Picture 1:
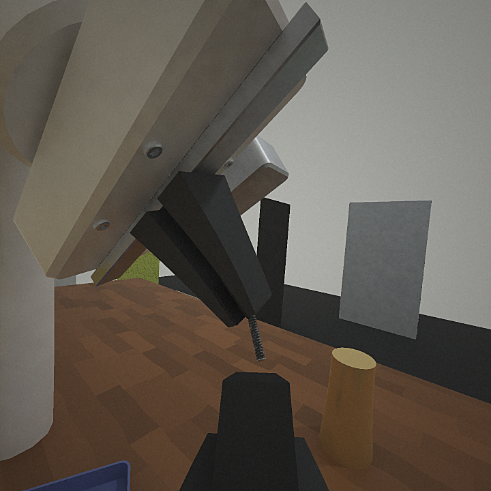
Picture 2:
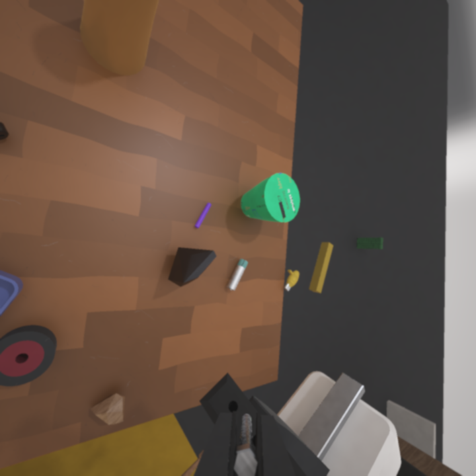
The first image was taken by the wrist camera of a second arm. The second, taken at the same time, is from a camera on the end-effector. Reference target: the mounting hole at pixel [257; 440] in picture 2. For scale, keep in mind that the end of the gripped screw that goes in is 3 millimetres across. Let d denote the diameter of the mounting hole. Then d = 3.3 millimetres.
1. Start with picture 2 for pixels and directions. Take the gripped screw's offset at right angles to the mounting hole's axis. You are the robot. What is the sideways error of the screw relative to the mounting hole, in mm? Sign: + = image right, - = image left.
-3.9 mm

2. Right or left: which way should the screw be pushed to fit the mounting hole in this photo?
It should be pushed to the right.

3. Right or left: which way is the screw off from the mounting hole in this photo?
It's off to the left.

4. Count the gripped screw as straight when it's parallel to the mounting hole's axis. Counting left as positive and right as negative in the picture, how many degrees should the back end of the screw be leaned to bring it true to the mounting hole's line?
-3°

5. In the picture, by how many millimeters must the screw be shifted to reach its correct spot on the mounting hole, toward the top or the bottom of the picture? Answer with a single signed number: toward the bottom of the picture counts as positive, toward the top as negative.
+5.0 mm

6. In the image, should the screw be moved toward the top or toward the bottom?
Bottom

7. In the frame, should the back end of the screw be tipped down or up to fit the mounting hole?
up
